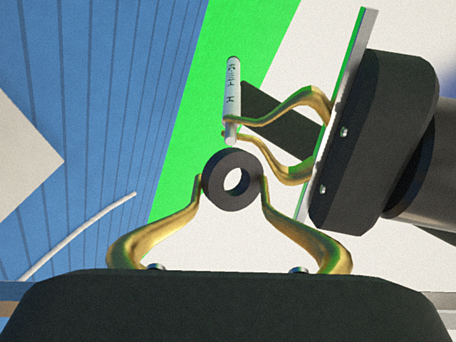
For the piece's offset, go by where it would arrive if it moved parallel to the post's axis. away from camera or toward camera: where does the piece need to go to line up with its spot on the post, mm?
away from camera, 3 mm
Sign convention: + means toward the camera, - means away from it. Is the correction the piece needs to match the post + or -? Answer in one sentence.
The correction is -.
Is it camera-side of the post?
Yes.
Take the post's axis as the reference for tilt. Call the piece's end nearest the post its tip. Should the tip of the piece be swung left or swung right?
It should be swung right.
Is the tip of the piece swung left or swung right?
It's swung left.
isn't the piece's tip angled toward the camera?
no
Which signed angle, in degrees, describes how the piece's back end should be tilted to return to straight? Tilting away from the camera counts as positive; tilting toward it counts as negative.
+20°
